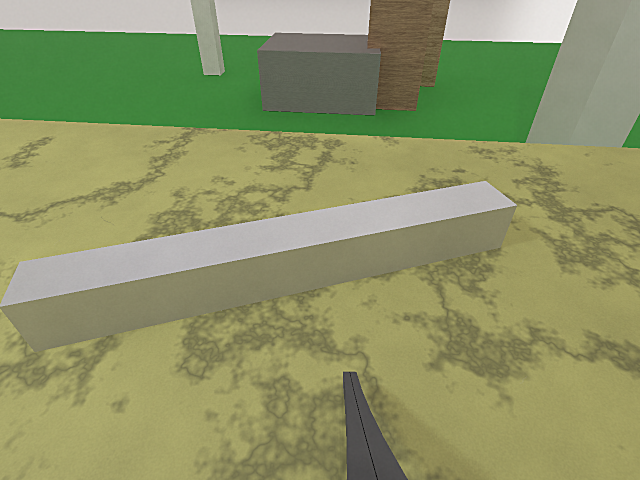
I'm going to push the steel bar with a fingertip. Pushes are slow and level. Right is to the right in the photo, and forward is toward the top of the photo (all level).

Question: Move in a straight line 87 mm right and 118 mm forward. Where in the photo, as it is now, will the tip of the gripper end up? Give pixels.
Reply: [481, 200]

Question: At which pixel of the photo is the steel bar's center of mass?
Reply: [293, 253]

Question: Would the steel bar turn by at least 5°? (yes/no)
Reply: yes

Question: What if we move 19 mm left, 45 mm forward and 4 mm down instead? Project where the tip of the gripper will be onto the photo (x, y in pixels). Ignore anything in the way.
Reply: [301, 293]

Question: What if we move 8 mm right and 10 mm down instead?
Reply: [368, 391]

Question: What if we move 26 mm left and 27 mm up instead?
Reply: [272, 329]

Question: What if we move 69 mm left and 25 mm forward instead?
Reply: [180, 321]

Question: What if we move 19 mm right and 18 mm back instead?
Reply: [411, 425]
